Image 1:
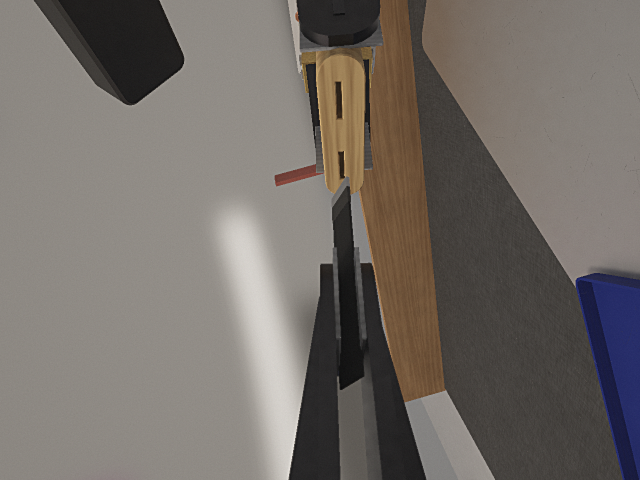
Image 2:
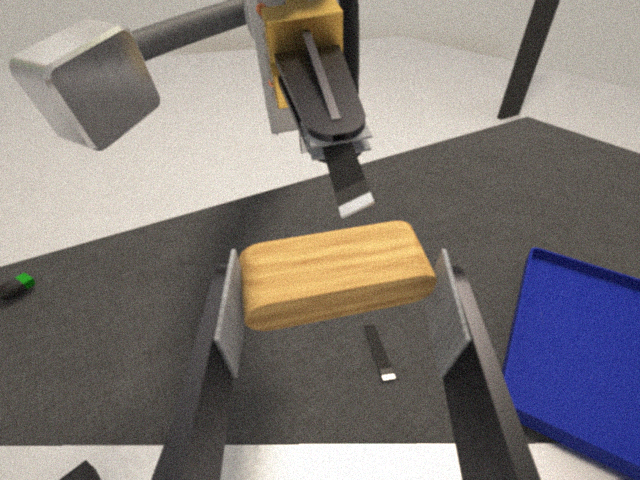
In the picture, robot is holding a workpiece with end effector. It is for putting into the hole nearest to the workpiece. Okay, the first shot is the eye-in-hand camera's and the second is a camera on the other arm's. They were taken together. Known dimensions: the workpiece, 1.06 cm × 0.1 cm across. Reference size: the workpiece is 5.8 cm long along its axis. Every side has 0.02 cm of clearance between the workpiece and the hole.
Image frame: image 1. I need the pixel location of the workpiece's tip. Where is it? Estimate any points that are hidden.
[340, 188]

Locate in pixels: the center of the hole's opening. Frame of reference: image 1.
[342, 165]

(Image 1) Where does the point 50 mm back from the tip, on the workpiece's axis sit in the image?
[349, 346]

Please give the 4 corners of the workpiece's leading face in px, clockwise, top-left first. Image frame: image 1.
[346, 176], [349, 177], [334, 199], [331, 199]

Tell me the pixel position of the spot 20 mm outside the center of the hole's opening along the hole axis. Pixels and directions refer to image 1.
[345, 210]

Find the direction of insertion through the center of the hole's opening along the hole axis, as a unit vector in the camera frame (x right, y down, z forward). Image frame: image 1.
[-0.01, -0.77, 0.64]

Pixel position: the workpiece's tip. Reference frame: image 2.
[357, 210]

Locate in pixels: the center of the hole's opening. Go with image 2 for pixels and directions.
[366, 238]

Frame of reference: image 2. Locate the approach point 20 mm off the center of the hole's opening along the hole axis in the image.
[347, 190]

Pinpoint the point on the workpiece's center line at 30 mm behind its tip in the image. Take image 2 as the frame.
[337, 148]

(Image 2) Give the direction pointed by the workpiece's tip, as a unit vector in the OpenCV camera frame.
[0.17, 0.76, -0.63]

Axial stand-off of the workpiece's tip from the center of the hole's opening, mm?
10.2 mm

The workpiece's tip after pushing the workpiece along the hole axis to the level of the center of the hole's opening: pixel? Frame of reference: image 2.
[367, 235]

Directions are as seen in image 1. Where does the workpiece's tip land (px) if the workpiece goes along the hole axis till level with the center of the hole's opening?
[338, 167]

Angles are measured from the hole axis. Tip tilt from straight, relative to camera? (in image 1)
2° toward the camera.

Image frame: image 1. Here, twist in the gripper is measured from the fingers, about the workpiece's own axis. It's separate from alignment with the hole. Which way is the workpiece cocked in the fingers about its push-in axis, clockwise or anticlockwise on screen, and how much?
clockwise, 24°

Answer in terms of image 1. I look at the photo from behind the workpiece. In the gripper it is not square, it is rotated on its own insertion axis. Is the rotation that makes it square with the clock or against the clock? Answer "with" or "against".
against

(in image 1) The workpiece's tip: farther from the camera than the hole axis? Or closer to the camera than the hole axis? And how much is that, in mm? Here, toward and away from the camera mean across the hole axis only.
farther, 0.4 mm

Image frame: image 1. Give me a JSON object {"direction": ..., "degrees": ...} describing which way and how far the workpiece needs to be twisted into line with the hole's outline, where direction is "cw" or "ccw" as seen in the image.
{"direction": "ccw", "degrees": 27}

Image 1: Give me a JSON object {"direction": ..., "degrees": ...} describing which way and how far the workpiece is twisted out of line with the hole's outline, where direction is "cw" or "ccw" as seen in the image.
{"direction": "cw", "degrees": 27}
